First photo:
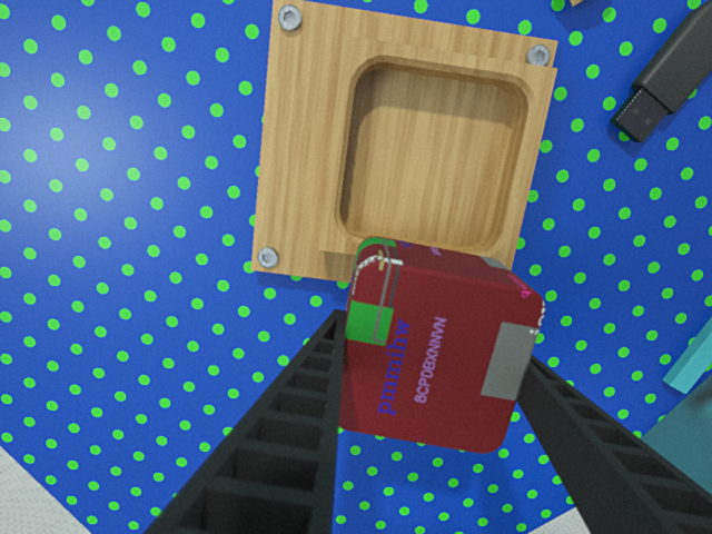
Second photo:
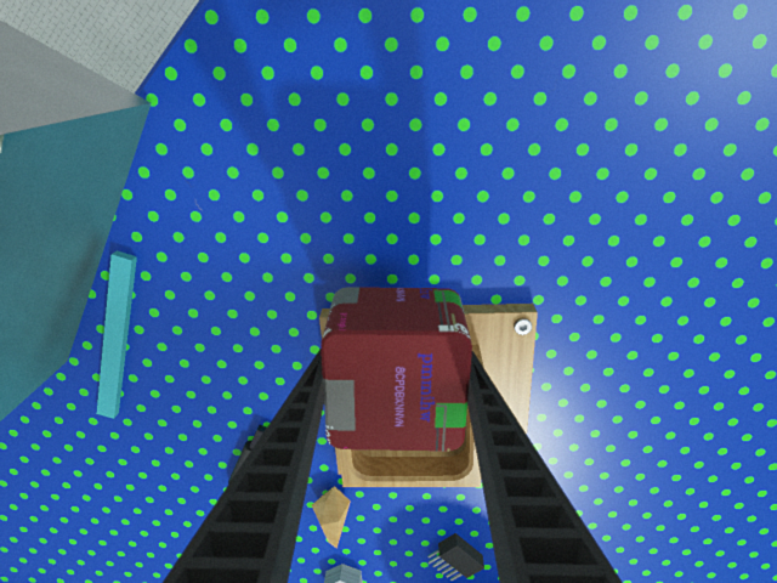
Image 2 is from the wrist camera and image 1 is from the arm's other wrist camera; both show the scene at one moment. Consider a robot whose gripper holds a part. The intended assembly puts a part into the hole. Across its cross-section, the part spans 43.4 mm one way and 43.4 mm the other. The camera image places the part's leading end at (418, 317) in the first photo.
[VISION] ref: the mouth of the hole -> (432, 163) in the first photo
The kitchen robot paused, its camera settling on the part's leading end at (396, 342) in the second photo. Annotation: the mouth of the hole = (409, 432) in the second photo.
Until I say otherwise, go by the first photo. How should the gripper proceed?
Roll the part 3° counterclockwise, as seen from its tail end. Move the part 3.1 mm right and 44.2 mm up in the image. Then guide it straight in.
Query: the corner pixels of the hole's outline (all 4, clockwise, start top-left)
(358, 57), (536, 84), (498, 257), (335, 236)
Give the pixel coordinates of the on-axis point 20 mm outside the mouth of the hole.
(446, 165)
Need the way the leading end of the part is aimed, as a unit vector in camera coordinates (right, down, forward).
[0.01, -0.27, 0.96]
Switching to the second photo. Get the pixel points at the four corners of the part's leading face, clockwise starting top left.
(335, 288), (458, 289), (451, 392), (339, 390)
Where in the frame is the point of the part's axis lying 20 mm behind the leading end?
(396, 374)
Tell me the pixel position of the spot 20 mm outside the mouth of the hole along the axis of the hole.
(408, 469)
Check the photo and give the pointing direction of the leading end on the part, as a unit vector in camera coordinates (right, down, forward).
[0.02, -0.43, 0.90]
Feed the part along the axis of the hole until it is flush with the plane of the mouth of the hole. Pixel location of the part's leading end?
(396, 336)
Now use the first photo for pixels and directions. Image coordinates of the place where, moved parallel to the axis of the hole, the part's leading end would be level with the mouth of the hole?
(416, 312)
